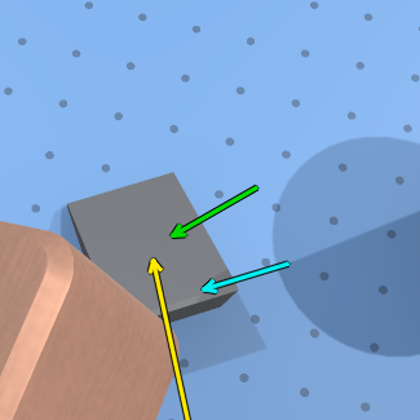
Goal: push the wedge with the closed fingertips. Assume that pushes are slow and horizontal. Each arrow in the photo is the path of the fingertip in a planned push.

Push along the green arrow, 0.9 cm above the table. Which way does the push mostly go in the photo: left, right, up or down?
left

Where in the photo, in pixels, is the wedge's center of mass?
(152, 267)

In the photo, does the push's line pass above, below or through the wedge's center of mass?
Above it

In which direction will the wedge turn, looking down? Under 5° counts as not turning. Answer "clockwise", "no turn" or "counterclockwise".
counterclockwise
